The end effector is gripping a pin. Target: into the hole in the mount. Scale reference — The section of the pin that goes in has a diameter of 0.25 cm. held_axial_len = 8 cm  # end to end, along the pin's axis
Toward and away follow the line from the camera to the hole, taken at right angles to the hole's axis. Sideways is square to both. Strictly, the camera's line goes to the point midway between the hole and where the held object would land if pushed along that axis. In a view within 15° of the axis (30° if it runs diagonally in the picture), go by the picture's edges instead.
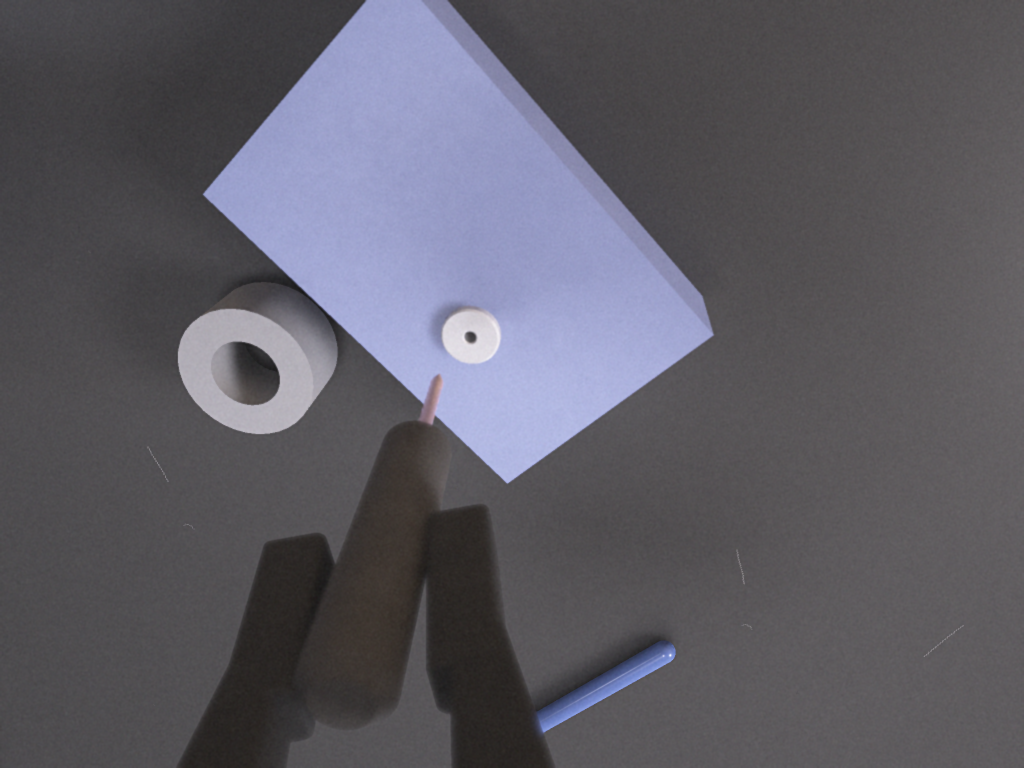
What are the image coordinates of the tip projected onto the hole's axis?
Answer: (455, 373)
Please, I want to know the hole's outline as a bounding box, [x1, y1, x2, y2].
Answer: [463, 331, 476, 343]
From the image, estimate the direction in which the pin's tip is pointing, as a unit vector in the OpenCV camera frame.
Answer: [0.04, -0.43, 0.90]
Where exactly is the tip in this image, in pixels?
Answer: (439, 374)
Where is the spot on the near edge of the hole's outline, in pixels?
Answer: (472, 332)
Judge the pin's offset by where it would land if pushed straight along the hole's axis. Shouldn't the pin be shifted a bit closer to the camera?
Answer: Yes
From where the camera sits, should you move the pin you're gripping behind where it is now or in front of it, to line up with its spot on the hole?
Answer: In front
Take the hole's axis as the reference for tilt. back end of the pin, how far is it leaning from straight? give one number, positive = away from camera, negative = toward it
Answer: -3.3°
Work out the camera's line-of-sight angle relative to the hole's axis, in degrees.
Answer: 25.8°
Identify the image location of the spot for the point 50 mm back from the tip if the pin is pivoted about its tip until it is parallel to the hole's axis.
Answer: (367, 533)
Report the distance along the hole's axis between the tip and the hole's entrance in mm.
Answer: 18 mm
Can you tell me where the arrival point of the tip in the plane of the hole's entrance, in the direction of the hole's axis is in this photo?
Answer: (455, 338)
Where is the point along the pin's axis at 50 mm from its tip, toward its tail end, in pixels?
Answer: (394, 526)
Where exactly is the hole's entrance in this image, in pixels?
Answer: (469, 337)
